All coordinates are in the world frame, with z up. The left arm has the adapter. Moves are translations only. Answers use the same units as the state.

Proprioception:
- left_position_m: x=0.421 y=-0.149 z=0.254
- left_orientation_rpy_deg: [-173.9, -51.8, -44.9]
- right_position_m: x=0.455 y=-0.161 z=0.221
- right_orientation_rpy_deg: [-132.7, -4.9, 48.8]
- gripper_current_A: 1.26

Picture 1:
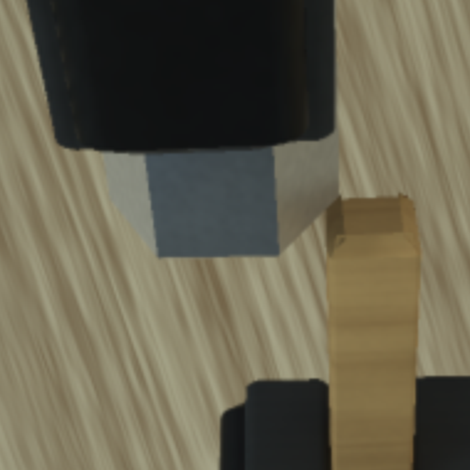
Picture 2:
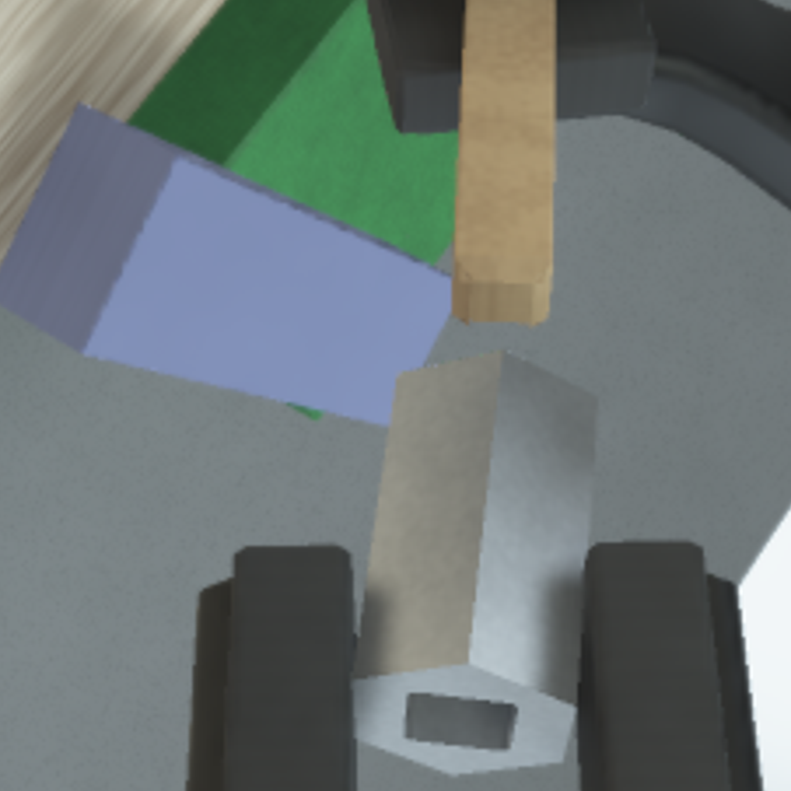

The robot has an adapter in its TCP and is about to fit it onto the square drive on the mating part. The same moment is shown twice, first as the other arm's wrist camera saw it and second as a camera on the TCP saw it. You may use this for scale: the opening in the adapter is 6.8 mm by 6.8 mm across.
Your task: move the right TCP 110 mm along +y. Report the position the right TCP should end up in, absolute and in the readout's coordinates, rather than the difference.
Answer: x=0.455 y=-0.051 z=0.221
